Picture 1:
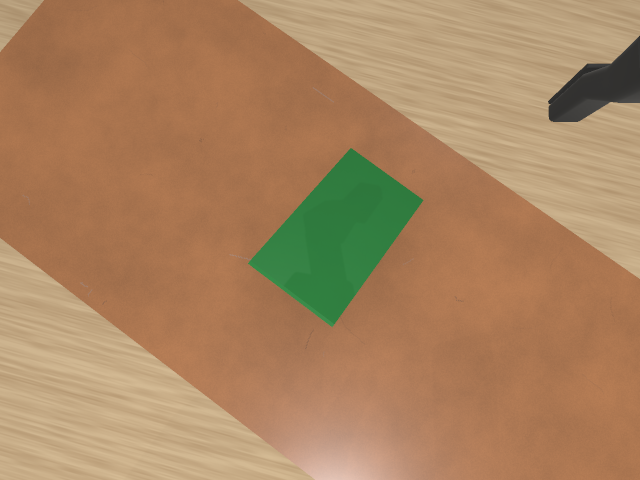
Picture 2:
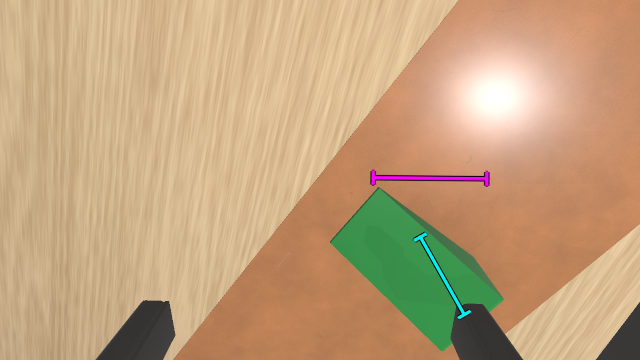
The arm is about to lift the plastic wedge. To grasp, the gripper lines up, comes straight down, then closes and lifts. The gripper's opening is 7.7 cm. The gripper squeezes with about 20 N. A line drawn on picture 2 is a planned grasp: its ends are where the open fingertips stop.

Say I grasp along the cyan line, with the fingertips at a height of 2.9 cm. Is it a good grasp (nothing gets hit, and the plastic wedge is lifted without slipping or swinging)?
No
